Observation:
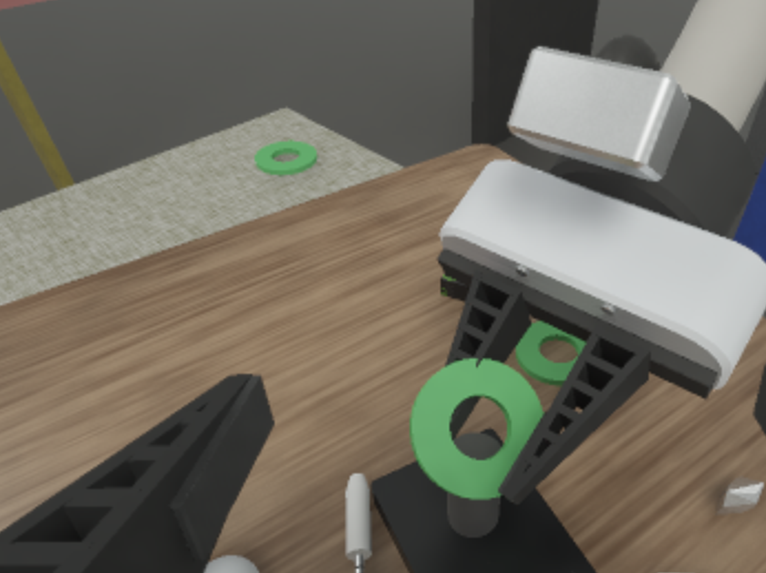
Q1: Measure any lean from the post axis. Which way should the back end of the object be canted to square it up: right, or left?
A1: It should be canted left.

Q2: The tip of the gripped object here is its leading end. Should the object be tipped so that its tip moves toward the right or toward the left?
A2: Its tip should move toward the right.

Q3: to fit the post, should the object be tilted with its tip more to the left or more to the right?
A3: right

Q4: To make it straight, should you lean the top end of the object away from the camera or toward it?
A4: away
